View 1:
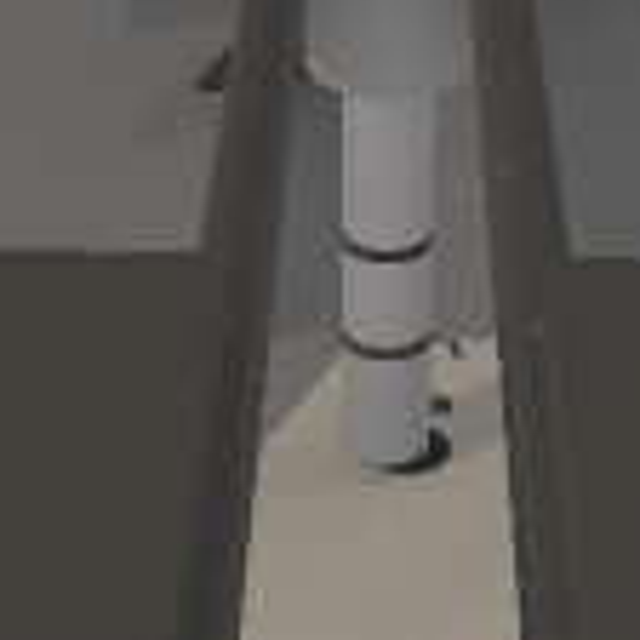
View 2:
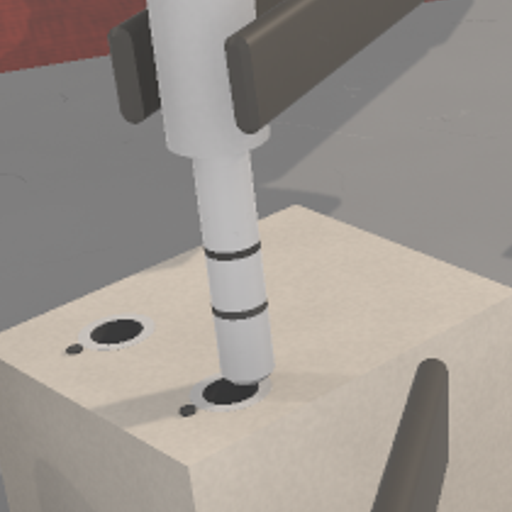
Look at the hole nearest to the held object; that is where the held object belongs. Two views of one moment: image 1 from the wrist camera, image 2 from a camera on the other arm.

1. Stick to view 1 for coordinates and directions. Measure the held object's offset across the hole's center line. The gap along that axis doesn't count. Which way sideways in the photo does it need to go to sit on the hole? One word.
right
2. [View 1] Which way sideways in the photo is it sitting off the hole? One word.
left
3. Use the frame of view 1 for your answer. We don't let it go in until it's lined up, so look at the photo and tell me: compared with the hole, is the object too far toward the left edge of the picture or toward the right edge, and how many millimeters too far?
Toward the left edge, 1.5 mm
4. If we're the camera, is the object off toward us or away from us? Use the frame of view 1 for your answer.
toward us
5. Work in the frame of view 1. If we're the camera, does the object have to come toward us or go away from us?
away from us
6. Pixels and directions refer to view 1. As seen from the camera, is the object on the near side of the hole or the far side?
near
